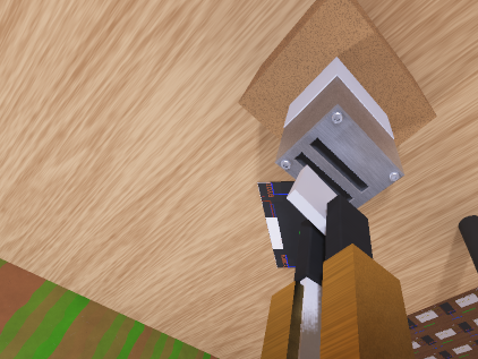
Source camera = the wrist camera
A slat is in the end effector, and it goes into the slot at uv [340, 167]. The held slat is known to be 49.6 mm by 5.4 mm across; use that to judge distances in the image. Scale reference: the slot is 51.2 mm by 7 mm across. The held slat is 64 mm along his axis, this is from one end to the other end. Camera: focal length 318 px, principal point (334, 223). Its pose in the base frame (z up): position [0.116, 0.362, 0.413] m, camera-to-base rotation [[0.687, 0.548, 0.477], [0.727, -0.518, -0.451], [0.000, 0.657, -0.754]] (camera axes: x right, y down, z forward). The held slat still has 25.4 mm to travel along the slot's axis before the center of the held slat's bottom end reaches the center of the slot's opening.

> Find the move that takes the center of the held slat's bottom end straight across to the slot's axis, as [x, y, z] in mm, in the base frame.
[0.0, 8.0, 0.0]
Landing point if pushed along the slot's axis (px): (332, 174)
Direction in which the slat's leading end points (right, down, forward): [0.00, -0.33, 0.94]
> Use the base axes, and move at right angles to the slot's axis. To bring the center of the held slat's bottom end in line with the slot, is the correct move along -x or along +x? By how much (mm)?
0.0 mm
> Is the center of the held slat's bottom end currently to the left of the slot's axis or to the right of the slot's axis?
Left
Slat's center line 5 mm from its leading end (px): (332, 198)
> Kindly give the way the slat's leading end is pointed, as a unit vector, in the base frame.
[0.26, -0.25, -0.93]
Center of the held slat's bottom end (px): (332, 196)
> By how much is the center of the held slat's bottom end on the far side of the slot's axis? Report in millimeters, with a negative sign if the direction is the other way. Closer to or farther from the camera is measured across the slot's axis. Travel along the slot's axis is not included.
5.5
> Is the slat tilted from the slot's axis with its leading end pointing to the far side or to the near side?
Far side
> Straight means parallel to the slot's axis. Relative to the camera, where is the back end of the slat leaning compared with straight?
Toward the camera
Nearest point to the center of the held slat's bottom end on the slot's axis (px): (341, 188)
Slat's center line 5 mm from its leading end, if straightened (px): (332, 201)
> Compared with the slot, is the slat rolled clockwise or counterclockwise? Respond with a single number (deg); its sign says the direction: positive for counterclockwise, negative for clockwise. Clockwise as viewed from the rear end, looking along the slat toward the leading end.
0
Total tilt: 21°
